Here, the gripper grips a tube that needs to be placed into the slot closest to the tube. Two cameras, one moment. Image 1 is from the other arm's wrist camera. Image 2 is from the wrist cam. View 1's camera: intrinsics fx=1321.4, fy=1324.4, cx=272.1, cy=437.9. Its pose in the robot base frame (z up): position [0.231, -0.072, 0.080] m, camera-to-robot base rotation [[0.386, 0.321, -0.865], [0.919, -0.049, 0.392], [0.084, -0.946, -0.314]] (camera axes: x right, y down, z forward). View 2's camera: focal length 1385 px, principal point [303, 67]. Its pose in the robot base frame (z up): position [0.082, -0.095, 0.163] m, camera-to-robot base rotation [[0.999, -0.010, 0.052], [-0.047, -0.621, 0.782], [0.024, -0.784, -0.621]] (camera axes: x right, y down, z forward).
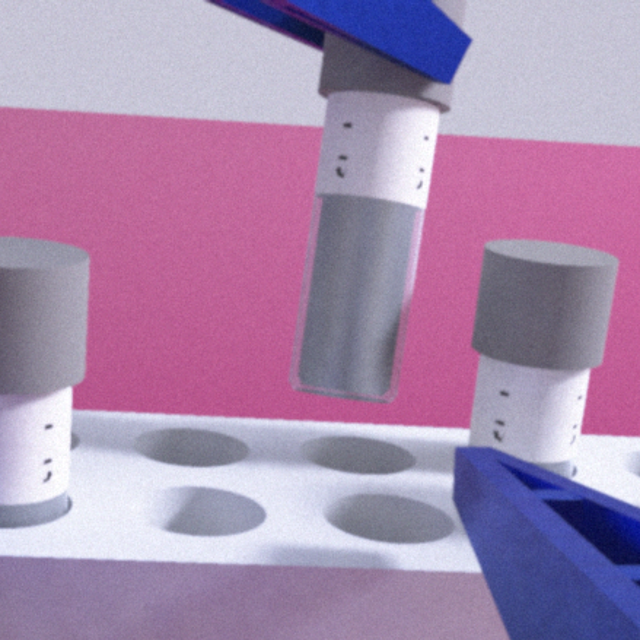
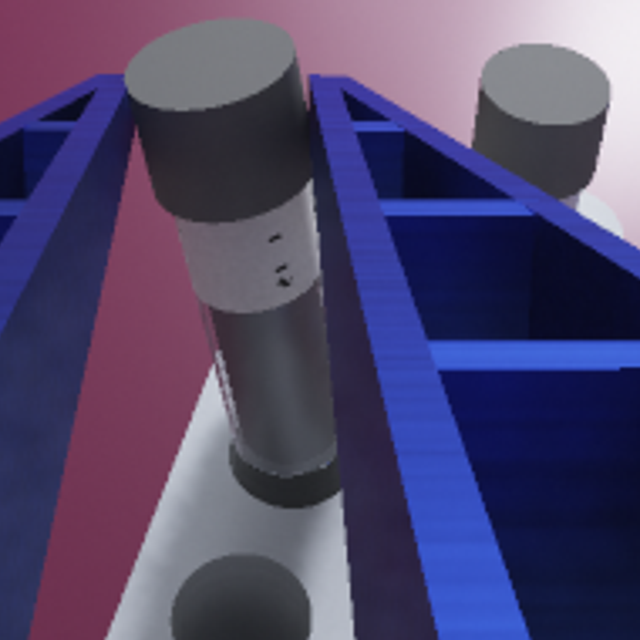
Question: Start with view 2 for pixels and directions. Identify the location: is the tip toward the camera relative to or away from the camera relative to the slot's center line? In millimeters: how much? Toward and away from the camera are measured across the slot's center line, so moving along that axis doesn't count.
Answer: Toward, 3 mm
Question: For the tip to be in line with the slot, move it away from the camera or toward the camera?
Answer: Away
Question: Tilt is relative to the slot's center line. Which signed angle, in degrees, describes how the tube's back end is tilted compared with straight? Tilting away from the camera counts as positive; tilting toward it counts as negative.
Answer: +7°
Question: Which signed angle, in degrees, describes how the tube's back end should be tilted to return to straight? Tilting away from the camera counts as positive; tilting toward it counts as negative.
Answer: -7°
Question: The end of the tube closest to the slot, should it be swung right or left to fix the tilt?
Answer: It should be swung left.
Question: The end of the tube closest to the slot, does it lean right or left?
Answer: It leans right.
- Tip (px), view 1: [341, 395]
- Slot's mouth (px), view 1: [357, 454]
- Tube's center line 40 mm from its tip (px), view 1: [388, 71]
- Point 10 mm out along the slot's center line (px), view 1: [365, 379]
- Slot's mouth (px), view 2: [292, 453]
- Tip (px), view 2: [295, 433]
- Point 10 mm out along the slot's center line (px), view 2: [294, 399]
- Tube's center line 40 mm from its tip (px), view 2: [227, 141]
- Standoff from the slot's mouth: 8 mm
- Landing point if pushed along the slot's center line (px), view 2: [294, 476]
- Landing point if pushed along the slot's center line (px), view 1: [335, 456]
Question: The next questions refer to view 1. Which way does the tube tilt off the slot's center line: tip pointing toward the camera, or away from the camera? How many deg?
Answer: Toward, 13°
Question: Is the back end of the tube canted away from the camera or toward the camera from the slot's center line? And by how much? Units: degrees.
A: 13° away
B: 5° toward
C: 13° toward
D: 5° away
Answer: A
